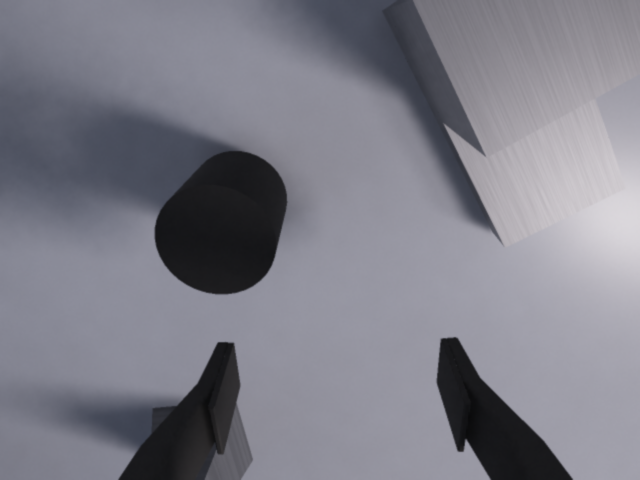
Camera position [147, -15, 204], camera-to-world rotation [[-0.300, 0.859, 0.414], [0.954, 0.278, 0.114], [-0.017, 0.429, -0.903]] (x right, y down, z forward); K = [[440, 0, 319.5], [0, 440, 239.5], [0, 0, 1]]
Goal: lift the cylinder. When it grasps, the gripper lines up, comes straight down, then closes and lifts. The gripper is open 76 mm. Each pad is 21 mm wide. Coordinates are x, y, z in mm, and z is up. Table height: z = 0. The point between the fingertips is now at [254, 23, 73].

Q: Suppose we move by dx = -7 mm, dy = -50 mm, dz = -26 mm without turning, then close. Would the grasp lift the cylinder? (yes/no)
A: yes

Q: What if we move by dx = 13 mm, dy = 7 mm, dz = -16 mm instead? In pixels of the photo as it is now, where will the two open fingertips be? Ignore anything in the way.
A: [254, 365] and [433, 362]

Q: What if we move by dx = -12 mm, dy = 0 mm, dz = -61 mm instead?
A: [265, 262] and [419, 258]

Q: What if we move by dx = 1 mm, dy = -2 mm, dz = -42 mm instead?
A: [248, 304] and [412, 300]

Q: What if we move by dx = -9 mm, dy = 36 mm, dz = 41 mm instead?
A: [337, 465] and [597, 462]
